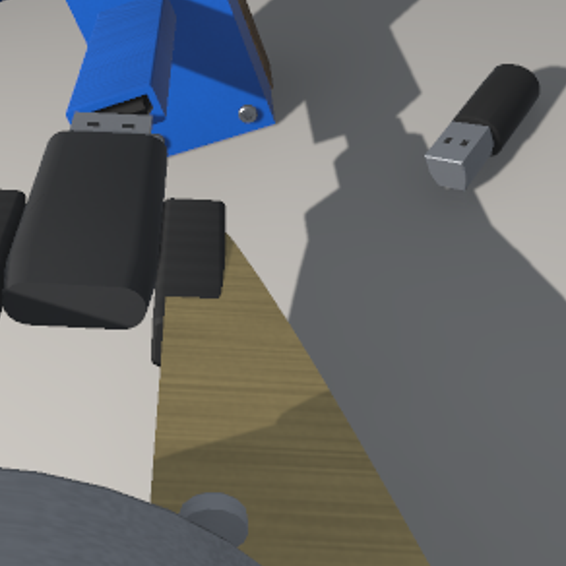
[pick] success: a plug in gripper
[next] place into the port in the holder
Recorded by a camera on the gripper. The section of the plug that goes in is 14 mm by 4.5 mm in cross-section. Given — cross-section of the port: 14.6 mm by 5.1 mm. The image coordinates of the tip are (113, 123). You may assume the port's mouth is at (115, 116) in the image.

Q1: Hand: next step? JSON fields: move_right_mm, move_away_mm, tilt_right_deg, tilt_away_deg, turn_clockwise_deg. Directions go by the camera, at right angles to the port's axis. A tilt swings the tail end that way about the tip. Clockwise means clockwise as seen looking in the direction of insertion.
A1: {"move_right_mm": 0.1, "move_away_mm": -0.1, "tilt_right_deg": 0, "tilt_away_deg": 0, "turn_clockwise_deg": -23}
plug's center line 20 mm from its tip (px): (99, 188)
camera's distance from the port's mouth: 14.8 cm
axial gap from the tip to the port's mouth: 2 mm
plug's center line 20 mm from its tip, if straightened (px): (99, 188)
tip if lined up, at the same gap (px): (114, 123)
